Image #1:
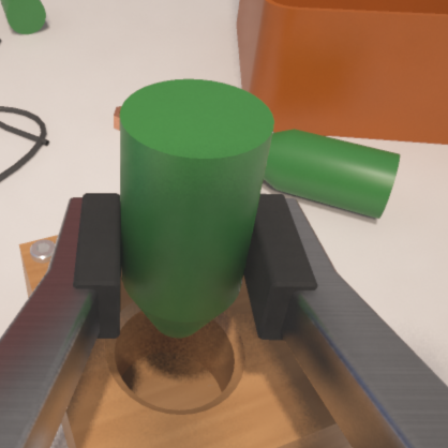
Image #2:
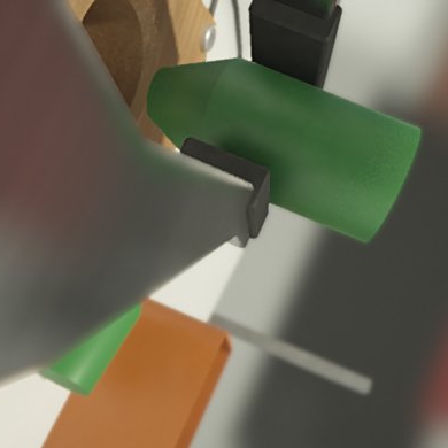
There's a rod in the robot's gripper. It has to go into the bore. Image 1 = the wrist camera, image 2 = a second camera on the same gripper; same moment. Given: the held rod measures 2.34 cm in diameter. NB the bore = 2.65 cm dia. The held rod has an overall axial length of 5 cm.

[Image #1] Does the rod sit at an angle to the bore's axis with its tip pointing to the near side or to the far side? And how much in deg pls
0.0°
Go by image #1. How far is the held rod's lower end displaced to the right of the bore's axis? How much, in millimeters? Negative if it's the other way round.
-0.2
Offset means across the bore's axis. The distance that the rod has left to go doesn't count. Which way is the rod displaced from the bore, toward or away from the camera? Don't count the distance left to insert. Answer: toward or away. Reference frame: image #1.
away
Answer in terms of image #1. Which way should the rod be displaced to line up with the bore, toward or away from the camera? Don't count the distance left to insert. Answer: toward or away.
toward
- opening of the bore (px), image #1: (174, 346)
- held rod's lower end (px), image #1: (176, 317)
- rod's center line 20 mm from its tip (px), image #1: (182, 250)
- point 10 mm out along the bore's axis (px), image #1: (177, 318)
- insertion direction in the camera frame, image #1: [0.00, 0.80, 0.61]
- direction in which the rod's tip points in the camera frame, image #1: [0.00, 0.80, 0.61]
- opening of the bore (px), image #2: (117, 74)
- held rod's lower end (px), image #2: (159, 94)
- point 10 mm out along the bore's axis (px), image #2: (163, 92)
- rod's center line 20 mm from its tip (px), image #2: (250, 131)
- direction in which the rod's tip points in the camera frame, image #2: [-0.92, -0.39, 0.05]
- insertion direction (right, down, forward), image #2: [-0.92, -0.39, 0.05]
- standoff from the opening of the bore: 8.8 mm
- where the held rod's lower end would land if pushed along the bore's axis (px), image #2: (119, 78)
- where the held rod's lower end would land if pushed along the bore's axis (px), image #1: (174, 341)
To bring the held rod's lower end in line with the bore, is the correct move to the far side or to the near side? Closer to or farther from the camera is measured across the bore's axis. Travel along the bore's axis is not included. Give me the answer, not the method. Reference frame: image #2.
near side
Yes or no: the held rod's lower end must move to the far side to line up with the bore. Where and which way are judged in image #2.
no
